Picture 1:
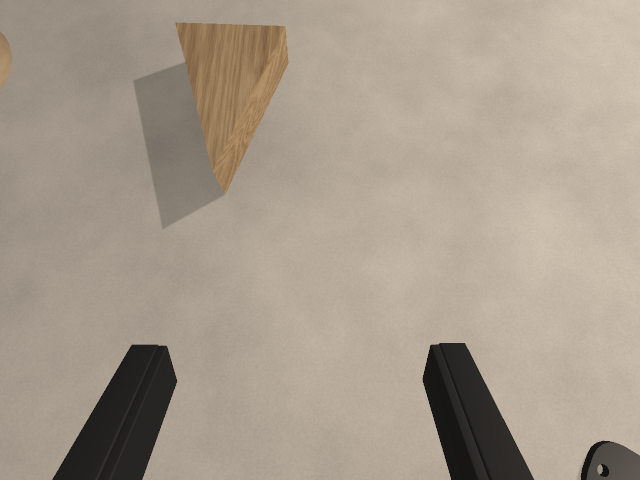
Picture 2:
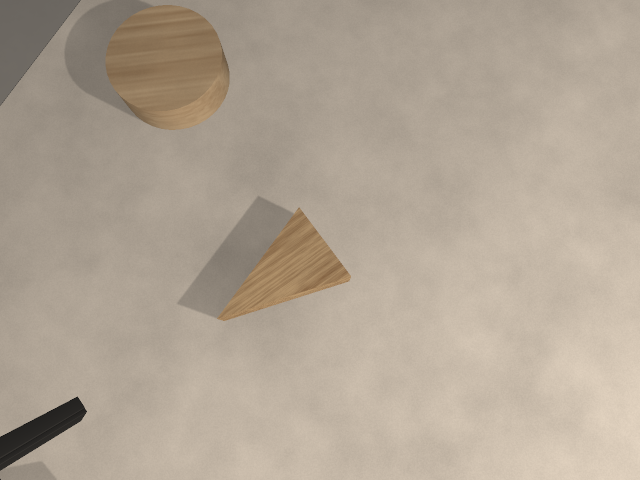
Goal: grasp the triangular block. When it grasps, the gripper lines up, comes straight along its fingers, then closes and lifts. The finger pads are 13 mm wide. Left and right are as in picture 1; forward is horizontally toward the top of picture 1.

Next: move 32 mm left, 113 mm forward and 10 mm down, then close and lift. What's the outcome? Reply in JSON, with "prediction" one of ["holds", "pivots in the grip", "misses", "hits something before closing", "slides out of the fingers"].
{"prediction": "misses"}
